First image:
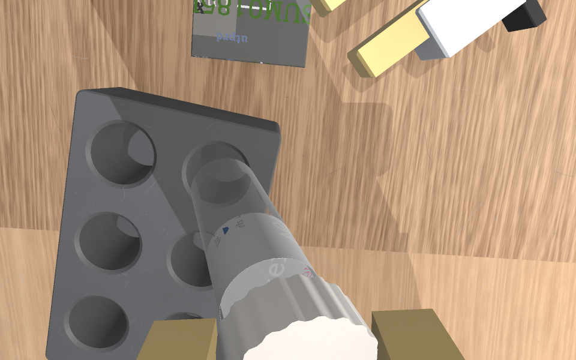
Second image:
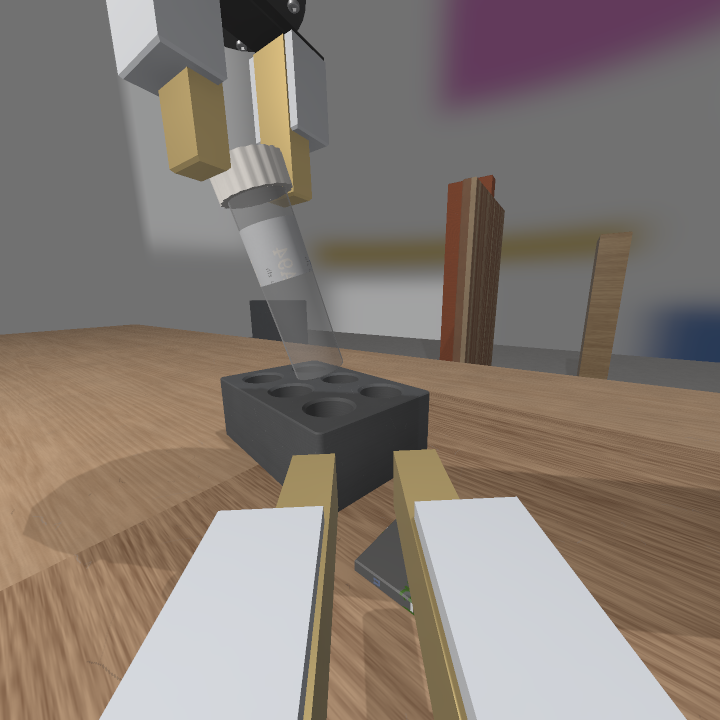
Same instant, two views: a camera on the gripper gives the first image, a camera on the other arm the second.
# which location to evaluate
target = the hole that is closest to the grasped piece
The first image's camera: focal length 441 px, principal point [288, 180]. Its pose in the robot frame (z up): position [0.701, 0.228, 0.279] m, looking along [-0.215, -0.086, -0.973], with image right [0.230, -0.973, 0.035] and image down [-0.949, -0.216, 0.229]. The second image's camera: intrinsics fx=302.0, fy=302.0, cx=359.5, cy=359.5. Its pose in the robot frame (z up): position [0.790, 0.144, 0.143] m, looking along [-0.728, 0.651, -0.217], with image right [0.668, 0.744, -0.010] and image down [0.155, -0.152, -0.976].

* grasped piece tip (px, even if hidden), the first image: [224, 188]
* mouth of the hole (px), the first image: [216, 175]
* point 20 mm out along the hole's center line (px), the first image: [210, 185]
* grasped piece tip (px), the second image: [320, 369]
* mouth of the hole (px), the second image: [329, 406]
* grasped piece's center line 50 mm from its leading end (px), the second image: [288, 282]
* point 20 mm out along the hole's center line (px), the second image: [328, 374]
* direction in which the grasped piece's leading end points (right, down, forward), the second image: [0.28, 0.90, 0.33]
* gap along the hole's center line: 23.7 mm
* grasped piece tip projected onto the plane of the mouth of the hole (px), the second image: [322, 409]
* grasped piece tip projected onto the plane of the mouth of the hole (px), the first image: [229, 175]
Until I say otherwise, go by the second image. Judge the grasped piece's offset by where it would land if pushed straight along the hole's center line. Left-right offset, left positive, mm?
4.3 mm
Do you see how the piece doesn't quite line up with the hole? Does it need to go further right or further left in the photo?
It needs to go further right.
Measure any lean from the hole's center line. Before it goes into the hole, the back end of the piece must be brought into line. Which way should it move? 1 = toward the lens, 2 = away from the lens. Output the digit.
2
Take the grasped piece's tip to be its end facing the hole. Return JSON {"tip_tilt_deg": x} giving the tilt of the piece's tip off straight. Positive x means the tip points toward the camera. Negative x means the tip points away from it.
{"tip_tilt_deg": -5.2}
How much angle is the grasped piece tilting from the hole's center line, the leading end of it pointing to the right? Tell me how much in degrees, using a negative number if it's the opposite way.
16.6
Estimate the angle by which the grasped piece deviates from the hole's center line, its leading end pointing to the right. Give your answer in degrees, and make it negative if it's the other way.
16.6
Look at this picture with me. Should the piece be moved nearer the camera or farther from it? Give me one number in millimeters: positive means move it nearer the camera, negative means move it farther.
-4.2 mm
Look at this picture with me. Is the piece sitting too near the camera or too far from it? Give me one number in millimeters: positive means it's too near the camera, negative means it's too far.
+4.2 mm
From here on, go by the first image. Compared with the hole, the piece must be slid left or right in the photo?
Left
